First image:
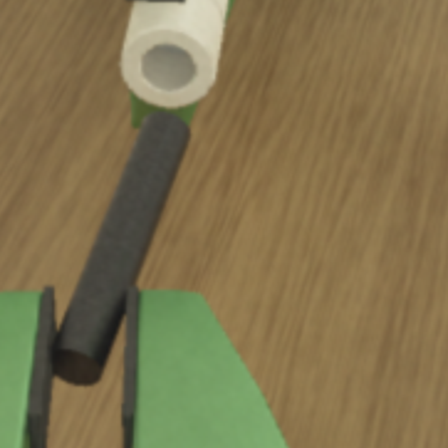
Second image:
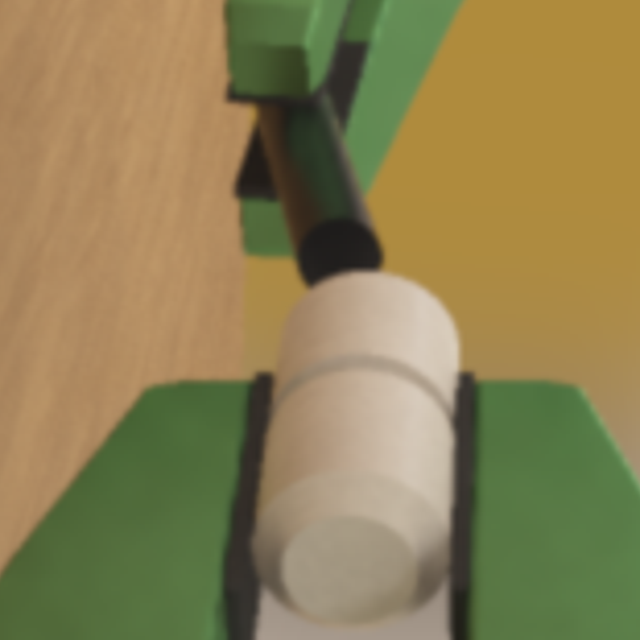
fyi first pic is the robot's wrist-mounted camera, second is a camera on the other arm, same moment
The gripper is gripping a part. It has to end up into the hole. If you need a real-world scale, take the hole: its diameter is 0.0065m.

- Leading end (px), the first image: (166, 130)
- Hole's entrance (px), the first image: (167, 68)
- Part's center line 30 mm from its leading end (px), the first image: (89, 327)
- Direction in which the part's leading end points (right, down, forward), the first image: [0.25, -0.72, 0.65]
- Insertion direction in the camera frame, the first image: [0.09, -0.61, 0.79]
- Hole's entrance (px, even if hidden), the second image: (369, 345)
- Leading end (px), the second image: (339, 258)
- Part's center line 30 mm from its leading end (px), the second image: (297, 121)
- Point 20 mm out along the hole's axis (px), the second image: (382, 193)
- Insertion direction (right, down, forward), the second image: [0.00, 0.50, -0.86]
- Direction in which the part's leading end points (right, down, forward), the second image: [0.17, 0.35, -0.92]
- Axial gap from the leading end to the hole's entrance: 9.6 mm
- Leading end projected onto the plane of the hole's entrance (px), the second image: (331, 334)
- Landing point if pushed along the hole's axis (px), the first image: (175, 86)
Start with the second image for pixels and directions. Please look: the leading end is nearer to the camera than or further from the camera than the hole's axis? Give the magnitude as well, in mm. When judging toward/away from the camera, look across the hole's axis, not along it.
Nearer, 0.5 mm
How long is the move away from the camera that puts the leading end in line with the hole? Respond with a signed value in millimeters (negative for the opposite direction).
0.5
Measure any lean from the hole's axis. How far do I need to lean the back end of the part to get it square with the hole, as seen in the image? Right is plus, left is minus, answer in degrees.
9°
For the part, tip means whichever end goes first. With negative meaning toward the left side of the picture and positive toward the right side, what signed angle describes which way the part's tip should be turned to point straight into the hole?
-9°
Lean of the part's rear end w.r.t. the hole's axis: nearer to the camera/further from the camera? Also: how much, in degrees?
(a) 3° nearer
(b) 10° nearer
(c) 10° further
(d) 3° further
c
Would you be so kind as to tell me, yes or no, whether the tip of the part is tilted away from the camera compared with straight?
No
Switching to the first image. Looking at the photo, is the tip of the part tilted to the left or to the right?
To the right.
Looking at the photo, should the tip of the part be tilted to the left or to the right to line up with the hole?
To the left.
